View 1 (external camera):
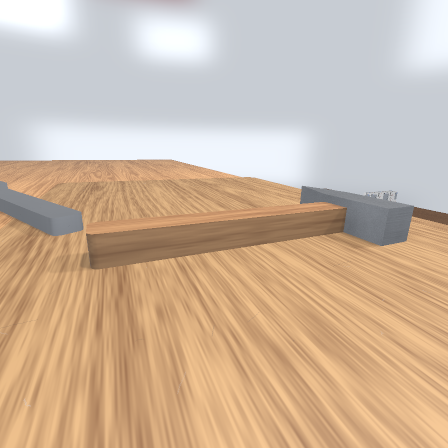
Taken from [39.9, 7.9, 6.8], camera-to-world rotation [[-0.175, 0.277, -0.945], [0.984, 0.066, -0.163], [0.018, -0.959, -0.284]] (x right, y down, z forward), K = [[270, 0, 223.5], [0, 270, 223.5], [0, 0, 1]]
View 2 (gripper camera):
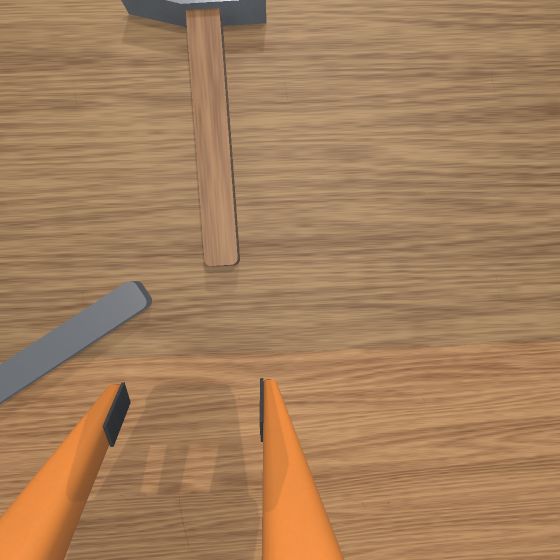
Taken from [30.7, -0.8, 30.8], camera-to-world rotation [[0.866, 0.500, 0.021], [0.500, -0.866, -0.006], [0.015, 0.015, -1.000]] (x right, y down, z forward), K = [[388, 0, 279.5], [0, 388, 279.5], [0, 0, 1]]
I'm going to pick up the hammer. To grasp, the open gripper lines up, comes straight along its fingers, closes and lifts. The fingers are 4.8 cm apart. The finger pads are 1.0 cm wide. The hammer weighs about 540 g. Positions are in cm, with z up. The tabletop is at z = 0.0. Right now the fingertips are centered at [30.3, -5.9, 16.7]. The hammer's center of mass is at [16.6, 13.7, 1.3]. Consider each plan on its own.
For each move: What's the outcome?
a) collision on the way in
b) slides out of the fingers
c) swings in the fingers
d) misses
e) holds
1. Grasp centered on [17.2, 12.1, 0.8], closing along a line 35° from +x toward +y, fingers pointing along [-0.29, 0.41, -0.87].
e
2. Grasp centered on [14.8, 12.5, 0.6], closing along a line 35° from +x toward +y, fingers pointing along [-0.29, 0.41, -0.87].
a
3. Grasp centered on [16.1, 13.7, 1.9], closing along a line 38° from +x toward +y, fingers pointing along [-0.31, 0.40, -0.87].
a
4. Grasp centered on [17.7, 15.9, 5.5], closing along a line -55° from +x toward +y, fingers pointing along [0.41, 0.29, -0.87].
d
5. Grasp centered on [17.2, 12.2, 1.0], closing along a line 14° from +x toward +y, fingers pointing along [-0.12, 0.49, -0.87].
c
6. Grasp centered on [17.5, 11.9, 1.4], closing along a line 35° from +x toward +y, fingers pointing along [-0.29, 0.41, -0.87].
e
